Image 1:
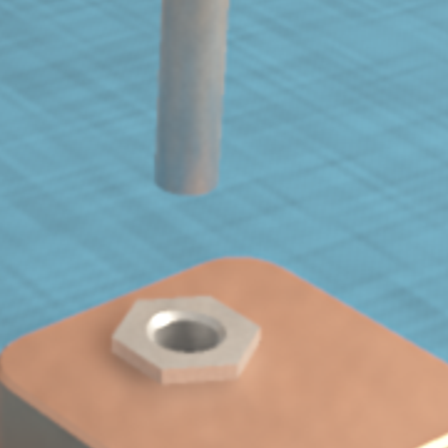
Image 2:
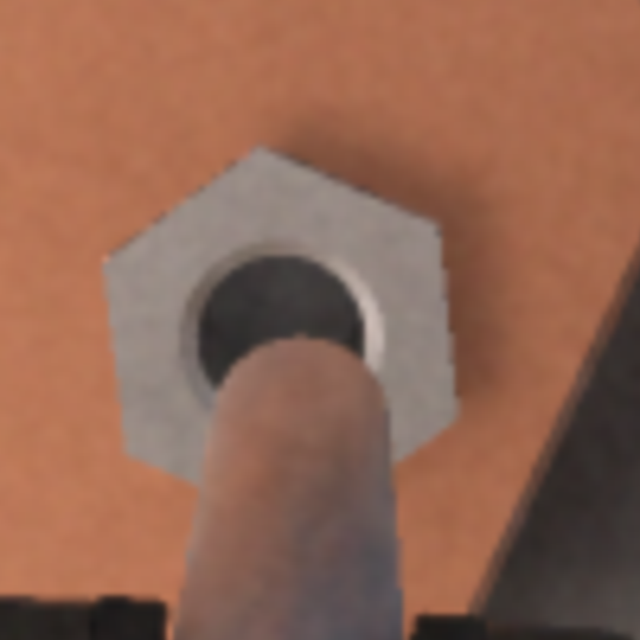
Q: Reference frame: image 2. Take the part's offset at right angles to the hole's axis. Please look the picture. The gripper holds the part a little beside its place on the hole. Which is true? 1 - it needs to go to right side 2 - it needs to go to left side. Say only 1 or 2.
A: 2
